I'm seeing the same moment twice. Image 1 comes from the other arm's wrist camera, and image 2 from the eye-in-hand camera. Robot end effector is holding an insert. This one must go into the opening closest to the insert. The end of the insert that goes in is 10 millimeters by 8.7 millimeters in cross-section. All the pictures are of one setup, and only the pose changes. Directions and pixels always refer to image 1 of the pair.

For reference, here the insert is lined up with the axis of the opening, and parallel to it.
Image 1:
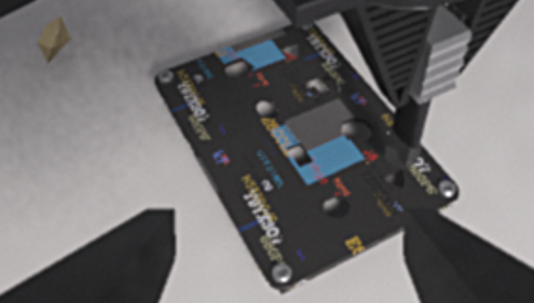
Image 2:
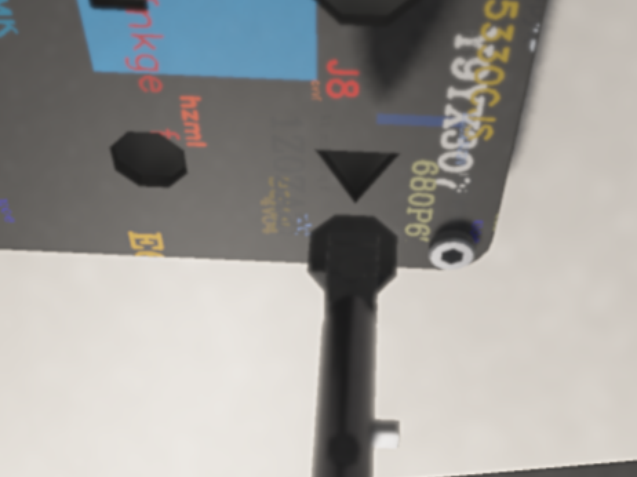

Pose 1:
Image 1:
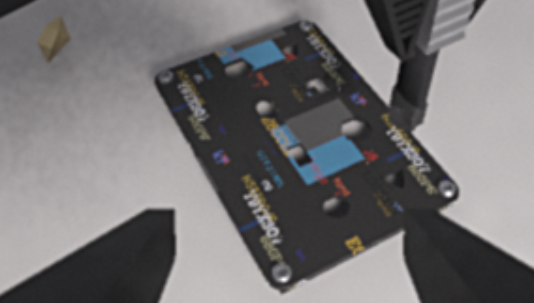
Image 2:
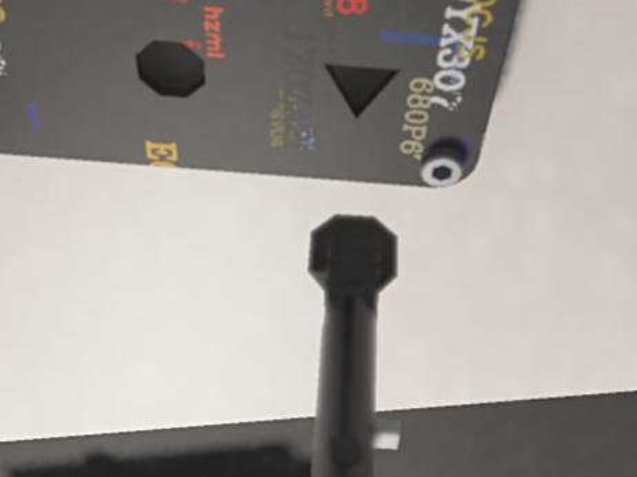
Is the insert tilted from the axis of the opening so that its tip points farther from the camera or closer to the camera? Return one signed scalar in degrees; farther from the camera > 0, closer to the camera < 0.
0

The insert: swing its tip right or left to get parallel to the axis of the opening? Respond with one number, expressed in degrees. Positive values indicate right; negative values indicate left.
0

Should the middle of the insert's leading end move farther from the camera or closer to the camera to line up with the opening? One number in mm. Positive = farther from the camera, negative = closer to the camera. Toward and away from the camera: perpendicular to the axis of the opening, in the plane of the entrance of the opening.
-1.4

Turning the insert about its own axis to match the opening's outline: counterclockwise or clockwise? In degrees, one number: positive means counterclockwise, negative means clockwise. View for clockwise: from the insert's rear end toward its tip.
-2
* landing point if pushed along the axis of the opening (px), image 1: (392, 174)
